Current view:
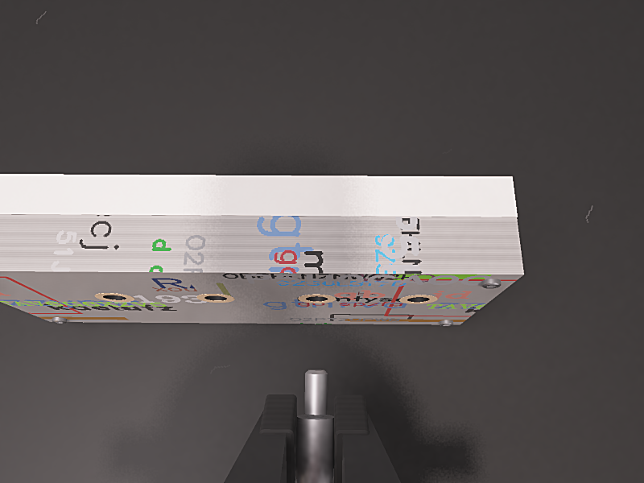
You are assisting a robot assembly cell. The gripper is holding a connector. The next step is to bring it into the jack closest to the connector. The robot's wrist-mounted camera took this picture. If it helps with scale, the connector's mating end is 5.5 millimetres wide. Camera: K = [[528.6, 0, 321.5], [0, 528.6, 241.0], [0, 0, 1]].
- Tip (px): (316, 370)
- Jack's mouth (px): (316, 298)
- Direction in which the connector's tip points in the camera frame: [0.02, -0.98, 0.17]
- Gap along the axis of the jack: 18.1 mm
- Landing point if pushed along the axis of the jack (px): (317, 297)
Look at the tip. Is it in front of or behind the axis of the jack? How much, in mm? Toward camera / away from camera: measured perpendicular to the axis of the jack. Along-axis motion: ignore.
In front, 1.1 mm
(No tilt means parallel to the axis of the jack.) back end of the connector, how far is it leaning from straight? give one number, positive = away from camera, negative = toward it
+10°
